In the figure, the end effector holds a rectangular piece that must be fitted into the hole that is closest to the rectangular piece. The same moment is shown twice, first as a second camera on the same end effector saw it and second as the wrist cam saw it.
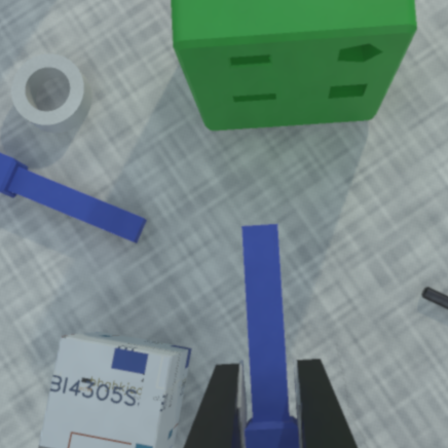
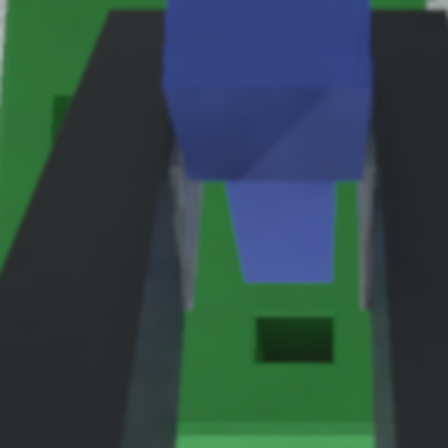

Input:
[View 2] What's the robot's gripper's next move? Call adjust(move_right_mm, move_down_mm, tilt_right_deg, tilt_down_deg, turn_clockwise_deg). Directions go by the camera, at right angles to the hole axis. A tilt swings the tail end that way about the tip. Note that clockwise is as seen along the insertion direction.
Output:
adjust(0.0, -0.2, 0, 0, 0)
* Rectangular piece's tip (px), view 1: (259, 226)
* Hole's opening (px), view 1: (250, 61)
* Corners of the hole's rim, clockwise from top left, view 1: (229, 58), (269, 55), (270, 64), (231, 67)
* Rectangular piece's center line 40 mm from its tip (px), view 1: (270, 398)
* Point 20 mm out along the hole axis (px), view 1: (255, 141)
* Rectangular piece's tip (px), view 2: (288, 259)
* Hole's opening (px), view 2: (294, 338)
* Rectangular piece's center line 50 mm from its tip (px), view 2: (274, 78)
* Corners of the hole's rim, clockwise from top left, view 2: (255, 315), (333, 315), (333, 362), (254, 362)
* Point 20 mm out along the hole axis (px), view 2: (291, 303)
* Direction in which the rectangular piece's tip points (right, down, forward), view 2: [0.00, 0.34, 0.94]
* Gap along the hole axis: 41 mm
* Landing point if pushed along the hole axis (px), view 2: (294, 340)
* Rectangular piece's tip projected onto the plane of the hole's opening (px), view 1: (250, 61)
